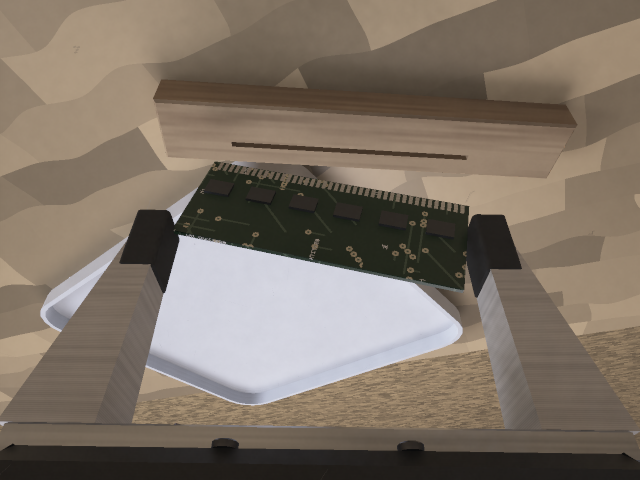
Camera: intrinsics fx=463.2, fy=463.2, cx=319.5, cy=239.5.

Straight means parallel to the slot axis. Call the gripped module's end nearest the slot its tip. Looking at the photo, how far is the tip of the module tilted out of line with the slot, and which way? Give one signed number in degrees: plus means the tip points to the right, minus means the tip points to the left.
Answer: 13.5°
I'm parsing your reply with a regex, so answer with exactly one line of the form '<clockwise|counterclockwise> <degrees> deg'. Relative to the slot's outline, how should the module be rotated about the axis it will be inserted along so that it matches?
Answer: clockwise 3.2 deg
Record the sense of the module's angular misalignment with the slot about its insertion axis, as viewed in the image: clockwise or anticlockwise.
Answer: anticlockwise
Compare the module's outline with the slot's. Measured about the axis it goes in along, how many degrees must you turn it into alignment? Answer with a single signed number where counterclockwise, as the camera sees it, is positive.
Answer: -3.2 degrees
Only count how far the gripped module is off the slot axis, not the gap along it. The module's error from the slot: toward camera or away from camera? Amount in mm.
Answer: Toward camera, 3.0 mm.
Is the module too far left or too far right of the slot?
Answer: left
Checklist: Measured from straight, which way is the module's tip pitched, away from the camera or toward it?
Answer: The tip is pitched 1.7° away from the camera.
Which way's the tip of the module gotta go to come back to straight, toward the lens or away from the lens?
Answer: Toward
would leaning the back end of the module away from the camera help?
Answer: yes
